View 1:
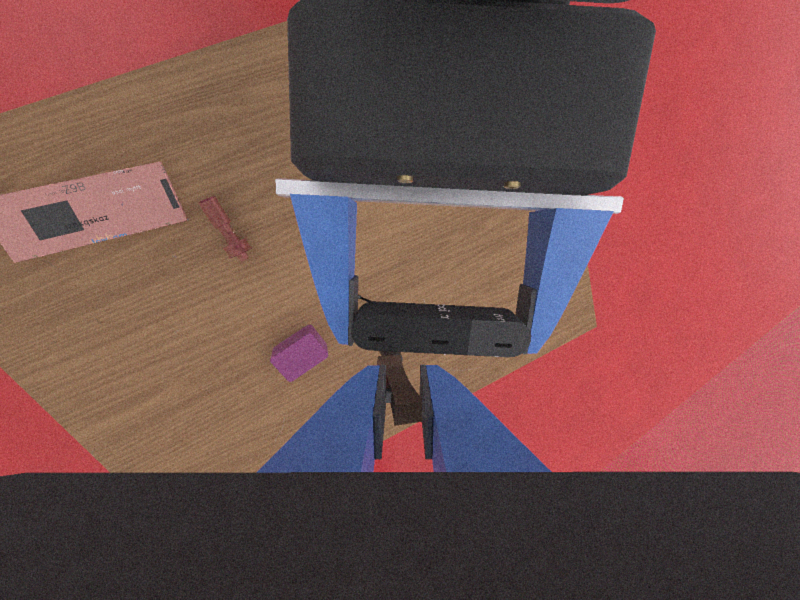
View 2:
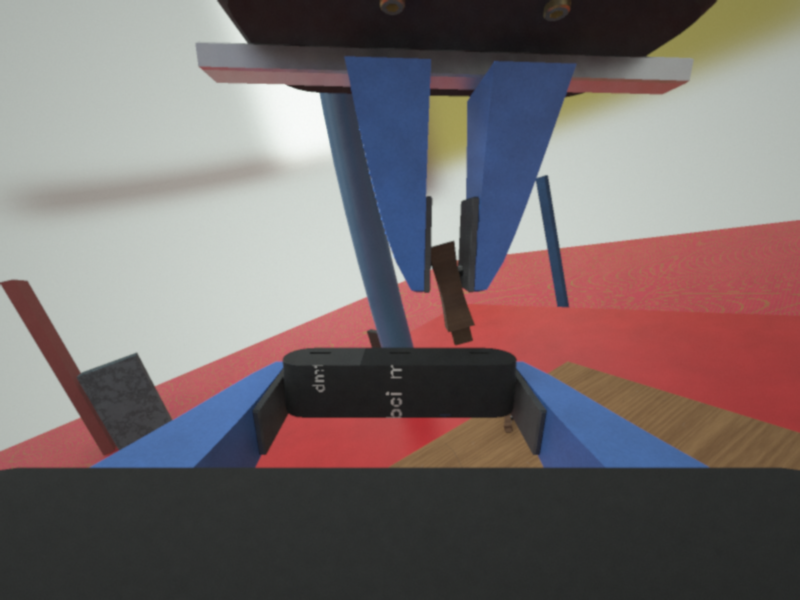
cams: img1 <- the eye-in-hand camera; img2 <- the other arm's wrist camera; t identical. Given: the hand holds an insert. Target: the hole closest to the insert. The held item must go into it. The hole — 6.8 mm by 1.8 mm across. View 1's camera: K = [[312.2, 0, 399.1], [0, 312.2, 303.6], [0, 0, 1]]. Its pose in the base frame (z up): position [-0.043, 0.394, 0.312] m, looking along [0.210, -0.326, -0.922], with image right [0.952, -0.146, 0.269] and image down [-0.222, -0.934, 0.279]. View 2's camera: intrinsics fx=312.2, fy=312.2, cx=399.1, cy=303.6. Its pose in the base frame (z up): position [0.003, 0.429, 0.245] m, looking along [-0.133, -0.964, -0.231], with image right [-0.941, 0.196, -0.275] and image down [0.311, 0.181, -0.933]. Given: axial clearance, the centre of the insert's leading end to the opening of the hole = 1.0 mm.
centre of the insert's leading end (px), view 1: [385, 356]
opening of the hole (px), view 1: [376, 339]
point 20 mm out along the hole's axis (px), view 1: [371, 366]
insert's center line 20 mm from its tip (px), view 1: [398, 387]
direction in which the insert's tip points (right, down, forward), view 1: [-0.26, -0.35, 0.90]
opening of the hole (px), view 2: [479, 352]
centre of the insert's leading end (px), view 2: [463, 342]
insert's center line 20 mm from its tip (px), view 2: [449, 284]
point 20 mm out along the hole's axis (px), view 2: [483, 288]
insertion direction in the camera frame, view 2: [0.00, 0.98, 0.18]
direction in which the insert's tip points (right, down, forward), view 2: [0.27, 0.95, 0.15]
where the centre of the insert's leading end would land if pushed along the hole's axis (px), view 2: [463, 345]
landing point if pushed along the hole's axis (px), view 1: [385, 355]
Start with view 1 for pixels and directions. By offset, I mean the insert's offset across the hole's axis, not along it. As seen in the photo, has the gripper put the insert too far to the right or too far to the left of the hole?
It has put it too far to the right.
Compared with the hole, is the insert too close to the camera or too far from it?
Too far
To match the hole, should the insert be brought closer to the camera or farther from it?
Closer
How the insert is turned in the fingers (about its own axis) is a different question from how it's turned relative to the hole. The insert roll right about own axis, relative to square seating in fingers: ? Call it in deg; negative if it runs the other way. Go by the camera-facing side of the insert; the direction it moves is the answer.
3
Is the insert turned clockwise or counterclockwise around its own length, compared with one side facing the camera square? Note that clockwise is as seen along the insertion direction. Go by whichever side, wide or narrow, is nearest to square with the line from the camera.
clockwise
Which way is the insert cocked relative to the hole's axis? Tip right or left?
left
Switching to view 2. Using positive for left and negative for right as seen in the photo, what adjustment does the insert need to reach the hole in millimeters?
-5.1 mm
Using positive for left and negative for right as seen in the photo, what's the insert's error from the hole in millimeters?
+5.1 mm
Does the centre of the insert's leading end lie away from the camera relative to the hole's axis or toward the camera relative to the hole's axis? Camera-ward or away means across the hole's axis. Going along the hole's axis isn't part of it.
away
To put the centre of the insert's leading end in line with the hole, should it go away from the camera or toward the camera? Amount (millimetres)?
5.9 mm toward
